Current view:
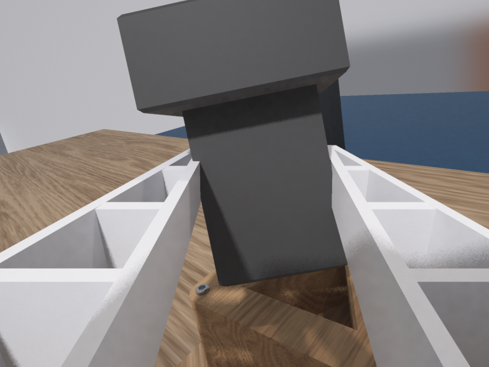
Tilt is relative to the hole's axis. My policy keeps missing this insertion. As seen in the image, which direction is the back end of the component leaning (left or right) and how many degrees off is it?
Left, 2 degrees
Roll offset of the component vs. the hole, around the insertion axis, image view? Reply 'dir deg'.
ccw 37
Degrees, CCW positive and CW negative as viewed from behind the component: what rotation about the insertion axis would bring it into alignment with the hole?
-37°
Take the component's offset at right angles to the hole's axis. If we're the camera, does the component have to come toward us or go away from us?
away from us
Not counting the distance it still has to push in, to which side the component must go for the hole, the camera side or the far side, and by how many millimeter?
To the far side, 4.0 mm.
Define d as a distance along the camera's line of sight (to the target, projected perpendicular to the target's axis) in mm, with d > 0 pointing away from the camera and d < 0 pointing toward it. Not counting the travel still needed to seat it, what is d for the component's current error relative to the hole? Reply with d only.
-4.0
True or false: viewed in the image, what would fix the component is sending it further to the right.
True
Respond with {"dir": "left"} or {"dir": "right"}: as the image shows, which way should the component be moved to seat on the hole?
{"dir": "right"}
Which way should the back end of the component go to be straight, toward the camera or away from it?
Toward the camera, by 12°.
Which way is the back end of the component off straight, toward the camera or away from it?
Away from the camera, by 12°.
